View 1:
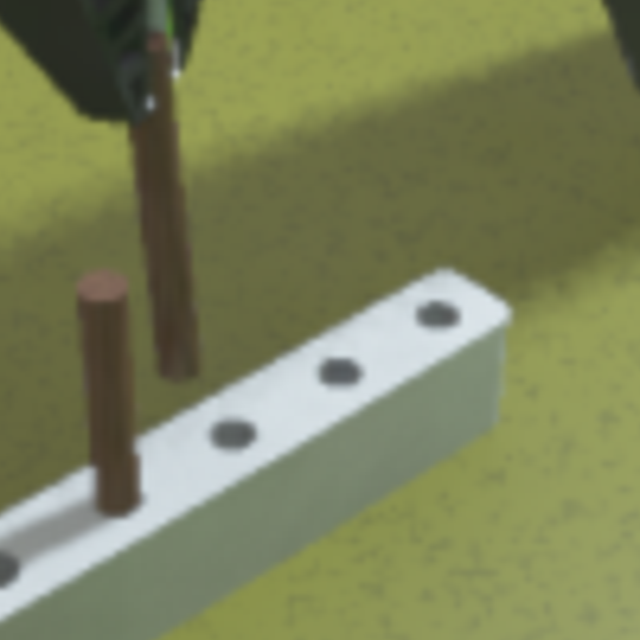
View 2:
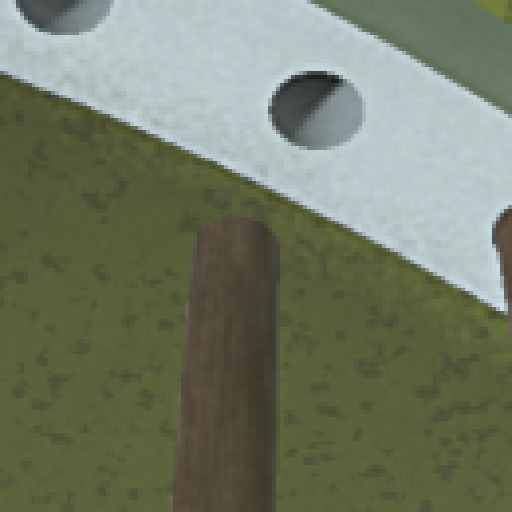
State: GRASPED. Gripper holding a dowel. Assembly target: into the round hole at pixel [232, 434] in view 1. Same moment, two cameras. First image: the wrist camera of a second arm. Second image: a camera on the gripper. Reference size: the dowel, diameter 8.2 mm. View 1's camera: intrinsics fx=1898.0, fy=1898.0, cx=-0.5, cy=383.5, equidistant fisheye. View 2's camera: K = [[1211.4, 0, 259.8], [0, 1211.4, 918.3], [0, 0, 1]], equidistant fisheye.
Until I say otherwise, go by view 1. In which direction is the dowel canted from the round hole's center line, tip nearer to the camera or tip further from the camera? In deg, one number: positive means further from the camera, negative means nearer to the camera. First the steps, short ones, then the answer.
If it were straight, the dowel would be seen about 51° from end-on
It's seen about 50° from end-on
Its tail end leans 51 - 50 = 1° nearer to the camera, so its tip points further from the camera
Answer: +1

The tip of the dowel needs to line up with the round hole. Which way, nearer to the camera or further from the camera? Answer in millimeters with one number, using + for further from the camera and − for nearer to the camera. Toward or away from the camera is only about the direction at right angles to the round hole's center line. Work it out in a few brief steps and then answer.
View 1: tip at (180, 367), round hole at (232, 434)
View 2: tip at (235, 248), round hole at (316, 110)
Let g be the gap along the axis, d the offset away from view 1's camera, and s the offset to the right in view 1
s ≈ -9.0 mm
In view 1 it looks 12.1 mm out along the axis: 0.75 g + 0.66 d + 0.01 s = 12.1
In view 2 it looks -7.3 mm across the axis (right is positive): -0.93 d - 0.36 s = -7.3
Solving: g = 6.3 mm, d = 11.3 mm
Answer: -11.3

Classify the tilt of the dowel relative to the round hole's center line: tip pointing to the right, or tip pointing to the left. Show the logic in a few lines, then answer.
Tip at (180, 367)
50 mm back along its center line: (153, 134)
If it were straight, that would be at (168, 130)
The difference has a component of 14.8 px to the left
At about 6.13 px/mm, that's 14.8 / 6.13 = 2.4 mm
Its tail end leans asin(2.4 / 50) = 3° that way, so its tip points to the right
Answer: Right

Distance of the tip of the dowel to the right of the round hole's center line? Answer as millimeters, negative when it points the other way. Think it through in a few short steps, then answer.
Tip at (180, 367), round hole at (232, 434)
Gap along the axis ≈ 6.3 mm
Pushed straight in, it lands at (181, 394)
Its miss has a component of 50.3 px to the left
Scale that way ≈ 5.59 px/mm
Offset = 50.3 / 5.59 = 9.0 mm
Answer: -9.0
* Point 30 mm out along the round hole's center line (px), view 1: (229, 298)
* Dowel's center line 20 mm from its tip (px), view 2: (229, 386)
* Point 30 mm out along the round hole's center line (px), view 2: (310, 293)
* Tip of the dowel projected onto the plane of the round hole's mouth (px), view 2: (239, 214)
